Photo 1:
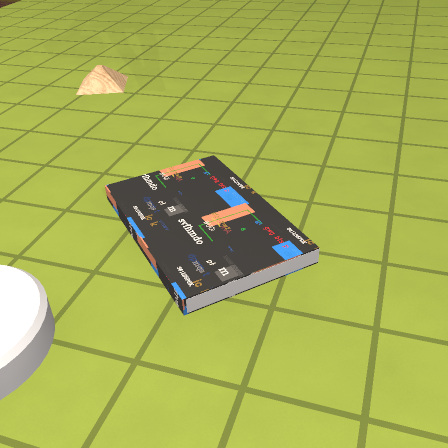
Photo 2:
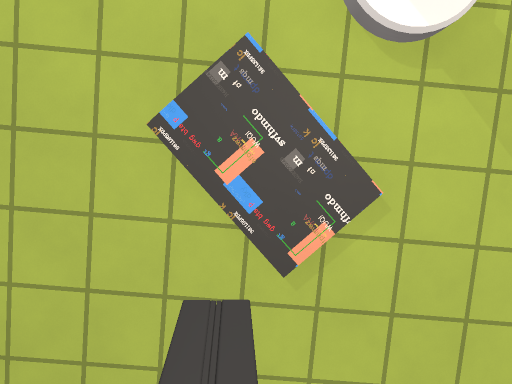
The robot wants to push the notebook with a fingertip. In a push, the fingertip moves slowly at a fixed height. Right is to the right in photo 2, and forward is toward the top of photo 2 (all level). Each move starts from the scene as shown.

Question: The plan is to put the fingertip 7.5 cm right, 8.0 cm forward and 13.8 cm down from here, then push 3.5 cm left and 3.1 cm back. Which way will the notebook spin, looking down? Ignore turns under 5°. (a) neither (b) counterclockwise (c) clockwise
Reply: c

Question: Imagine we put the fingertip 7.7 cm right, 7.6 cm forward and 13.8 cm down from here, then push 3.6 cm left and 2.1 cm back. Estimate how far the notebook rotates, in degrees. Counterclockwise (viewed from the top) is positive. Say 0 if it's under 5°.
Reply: 0

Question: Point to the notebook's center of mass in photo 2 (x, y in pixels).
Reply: [266, 159]

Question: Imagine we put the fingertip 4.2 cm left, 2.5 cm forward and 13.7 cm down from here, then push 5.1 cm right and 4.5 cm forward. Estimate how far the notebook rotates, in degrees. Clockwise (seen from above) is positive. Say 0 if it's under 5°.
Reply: 32

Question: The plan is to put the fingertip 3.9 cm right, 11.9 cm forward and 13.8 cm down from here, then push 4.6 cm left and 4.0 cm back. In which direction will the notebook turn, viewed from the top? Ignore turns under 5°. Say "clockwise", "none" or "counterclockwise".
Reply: counterclockwise

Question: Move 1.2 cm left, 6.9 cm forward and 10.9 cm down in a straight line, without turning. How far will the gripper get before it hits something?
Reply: All the way

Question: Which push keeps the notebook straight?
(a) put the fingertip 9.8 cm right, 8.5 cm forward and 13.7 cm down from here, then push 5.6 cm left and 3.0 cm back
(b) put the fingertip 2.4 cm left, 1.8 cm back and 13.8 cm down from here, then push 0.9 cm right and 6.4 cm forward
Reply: (a)

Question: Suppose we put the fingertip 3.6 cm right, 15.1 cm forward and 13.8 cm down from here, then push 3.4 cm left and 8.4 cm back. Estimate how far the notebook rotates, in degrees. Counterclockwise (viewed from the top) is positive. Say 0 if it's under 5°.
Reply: 30

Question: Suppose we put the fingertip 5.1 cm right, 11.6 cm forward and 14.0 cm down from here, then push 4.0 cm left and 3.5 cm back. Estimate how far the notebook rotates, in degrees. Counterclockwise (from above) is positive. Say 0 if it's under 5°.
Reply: 21

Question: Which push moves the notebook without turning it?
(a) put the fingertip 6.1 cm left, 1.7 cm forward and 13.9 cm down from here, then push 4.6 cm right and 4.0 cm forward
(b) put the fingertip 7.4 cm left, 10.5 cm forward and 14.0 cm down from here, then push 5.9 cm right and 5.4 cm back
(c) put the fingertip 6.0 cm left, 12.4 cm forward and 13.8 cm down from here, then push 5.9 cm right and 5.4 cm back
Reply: (c)
